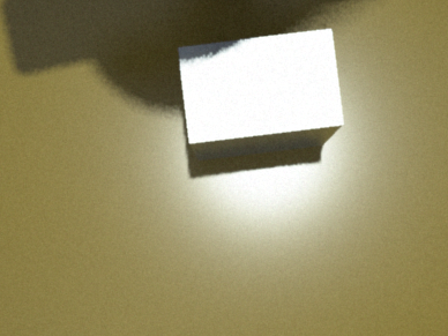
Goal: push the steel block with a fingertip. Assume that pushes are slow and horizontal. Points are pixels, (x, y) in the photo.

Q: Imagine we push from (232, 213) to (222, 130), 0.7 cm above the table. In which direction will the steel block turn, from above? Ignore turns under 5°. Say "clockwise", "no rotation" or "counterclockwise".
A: clockwise
